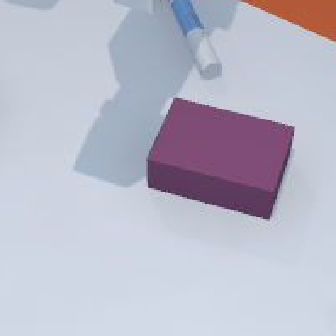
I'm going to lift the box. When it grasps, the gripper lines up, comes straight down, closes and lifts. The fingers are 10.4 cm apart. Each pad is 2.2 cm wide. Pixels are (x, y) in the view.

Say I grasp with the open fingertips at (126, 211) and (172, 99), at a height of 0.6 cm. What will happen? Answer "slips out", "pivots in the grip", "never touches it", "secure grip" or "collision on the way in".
secure grip
